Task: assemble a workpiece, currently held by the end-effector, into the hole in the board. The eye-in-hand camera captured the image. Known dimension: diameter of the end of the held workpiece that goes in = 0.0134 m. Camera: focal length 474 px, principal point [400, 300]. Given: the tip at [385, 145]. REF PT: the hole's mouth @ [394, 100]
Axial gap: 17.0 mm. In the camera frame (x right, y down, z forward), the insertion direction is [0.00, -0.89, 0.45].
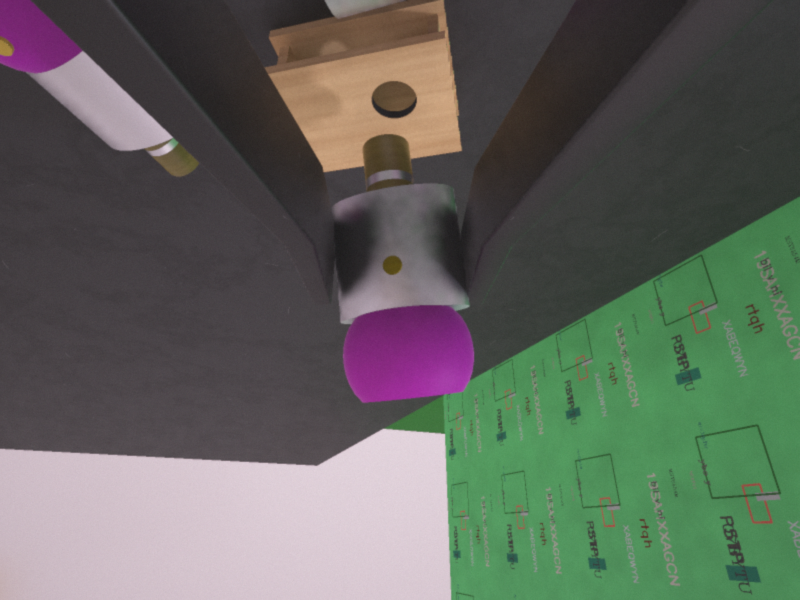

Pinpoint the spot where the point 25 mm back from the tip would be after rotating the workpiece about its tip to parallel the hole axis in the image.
[383, 217]
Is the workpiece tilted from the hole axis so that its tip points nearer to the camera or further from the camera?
nearer
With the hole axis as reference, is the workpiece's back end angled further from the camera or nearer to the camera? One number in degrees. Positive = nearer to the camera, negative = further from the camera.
-16
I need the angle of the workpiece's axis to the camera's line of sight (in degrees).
61
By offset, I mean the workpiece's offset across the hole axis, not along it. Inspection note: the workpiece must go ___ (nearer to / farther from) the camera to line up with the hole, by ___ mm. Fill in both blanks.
Nearer to, 1.3 mm
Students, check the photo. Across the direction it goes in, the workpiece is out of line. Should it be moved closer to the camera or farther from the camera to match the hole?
Closer
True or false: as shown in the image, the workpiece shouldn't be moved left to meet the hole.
True
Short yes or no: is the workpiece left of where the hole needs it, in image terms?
Yes
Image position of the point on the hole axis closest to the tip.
[393, 142]
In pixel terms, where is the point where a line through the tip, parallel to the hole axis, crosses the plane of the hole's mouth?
[386, 103]
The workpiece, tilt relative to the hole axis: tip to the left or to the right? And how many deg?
7 degrees left
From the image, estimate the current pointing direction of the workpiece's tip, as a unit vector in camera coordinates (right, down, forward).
[-0.11, -0.98, 0.18]
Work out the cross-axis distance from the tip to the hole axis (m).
0.0026
